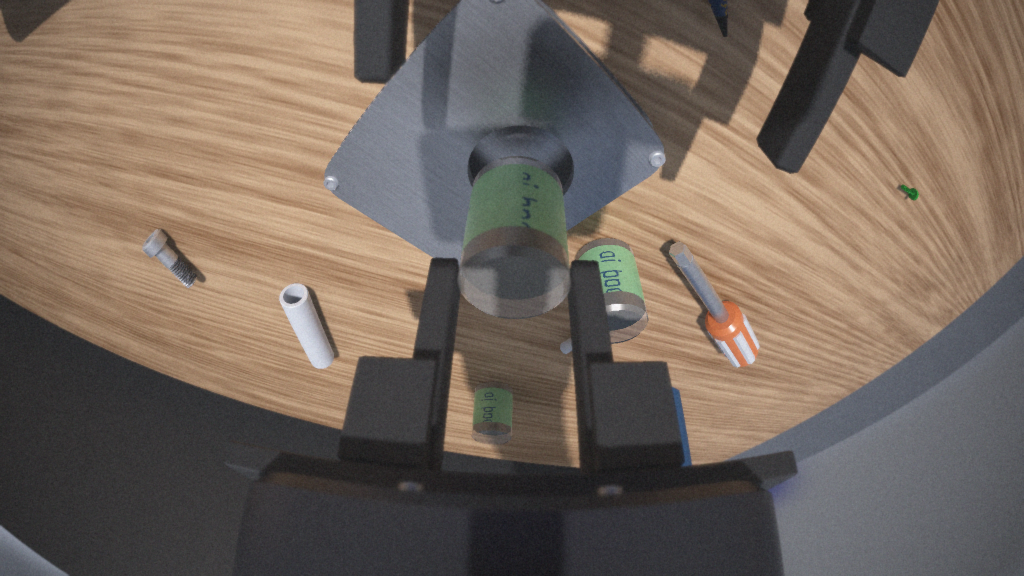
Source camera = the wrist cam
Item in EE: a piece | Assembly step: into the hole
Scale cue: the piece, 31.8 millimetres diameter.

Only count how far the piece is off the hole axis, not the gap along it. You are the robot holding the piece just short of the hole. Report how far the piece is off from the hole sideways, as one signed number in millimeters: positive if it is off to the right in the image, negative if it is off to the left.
-1 mm

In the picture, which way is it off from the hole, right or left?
left

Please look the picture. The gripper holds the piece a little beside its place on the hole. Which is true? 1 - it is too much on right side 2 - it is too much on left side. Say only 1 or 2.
2
